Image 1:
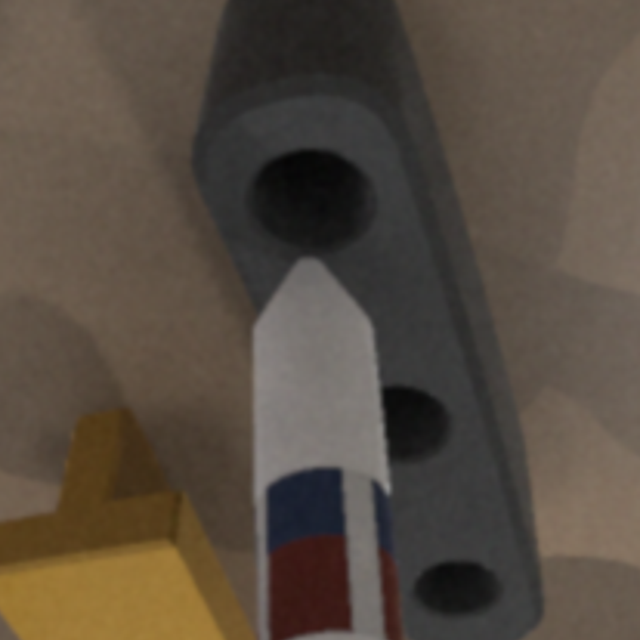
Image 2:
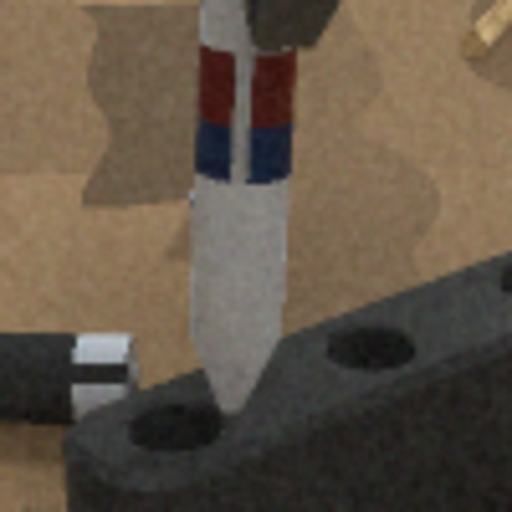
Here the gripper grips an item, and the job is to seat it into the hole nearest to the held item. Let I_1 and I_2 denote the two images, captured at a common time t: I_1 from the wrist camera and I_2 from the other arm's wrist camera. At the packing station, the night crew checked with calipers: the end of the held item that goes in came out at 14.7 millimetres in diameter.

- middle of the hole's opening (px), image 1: (310, 202)
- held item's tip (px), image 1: (308, 268)
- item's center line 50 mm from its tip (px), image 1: (327, 585)
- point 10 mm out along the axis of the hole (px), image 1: (308, 246)
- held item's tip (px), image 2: (231, 407)
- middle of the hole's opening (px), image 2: (174, 424)
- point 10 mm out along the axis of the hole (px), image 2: (172, 369)
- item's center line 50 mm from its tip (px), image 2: (245, 107)
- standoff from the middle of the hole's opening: 1.3 mm
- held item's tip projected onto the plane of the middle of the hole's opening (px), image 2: (231, 414)
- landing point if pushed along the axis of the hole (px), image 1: (308, 262)

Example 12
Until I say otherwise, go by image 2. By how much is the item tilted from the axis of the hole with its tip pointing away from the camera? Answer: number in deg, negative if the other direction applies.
-5

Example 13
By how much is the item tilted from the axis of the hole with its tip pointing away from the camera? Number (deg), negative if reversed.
-5

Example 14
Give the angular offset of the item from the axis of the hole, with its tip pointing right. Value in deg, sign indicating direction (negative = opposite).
-4

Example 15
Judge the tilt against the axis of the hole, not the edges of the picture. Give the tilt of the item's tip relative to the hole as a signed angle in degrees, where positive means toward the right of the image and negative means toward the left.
-4°

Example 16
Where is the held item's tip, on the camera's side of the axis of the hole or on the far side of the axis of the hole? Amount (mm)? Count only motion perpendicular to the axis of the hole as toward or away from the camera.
far side, 2.6 mm
